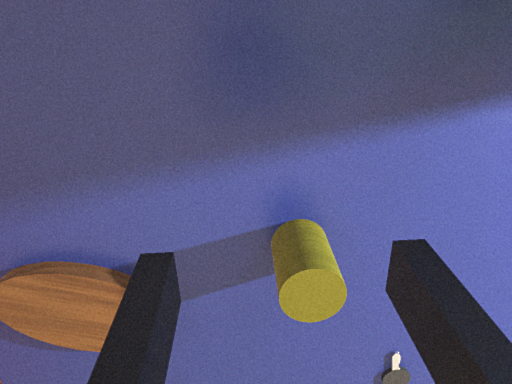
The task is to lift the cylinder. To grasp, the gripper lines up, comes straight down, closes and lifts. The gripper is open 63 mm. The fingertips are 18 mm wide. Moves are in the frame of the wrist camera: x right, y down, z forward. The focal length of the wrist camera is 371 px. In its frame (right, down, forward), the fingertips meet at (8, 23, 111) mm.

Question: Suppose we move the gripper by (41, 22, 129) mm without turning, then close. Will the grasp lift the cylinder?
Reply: No.

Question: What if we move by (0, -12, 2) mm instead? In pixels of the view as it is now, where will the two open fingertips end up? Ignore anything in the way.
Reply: (179, 234) and (386, 224)

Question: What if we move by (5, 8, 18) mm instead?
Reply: (202, 288) and (382, 278)

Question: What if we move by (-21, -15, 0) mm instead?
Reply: (107, 224) and (318, 214)
